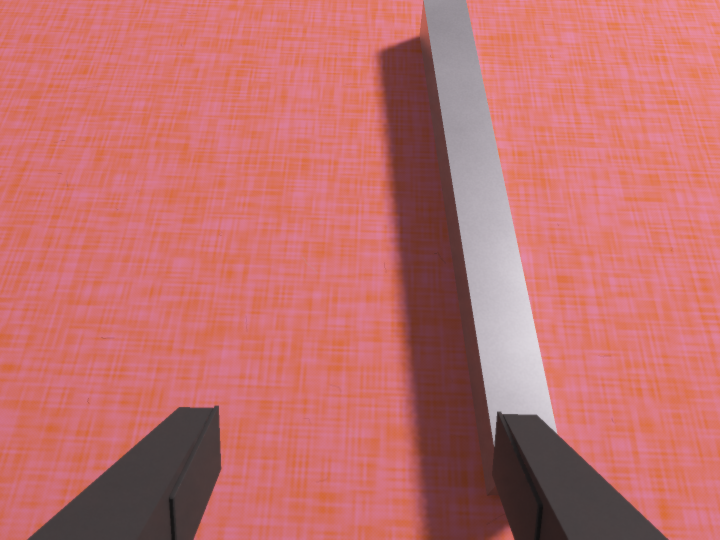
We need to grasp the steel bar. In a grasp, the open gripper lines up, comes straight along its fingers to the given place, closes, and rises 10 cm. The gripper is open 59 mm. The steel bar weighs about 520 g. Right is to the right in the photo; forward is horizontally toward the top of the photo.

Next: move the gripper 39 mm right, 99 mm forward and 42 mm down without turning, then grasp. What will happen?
It's held firmly, and lifts cleanly.

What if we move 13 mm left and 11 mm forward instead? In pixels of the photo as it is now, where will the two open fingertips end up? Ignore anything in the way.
(168, 388) and (432, 394)

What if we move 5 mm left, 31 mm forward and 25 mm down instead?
(233, 348) and (448, 353)
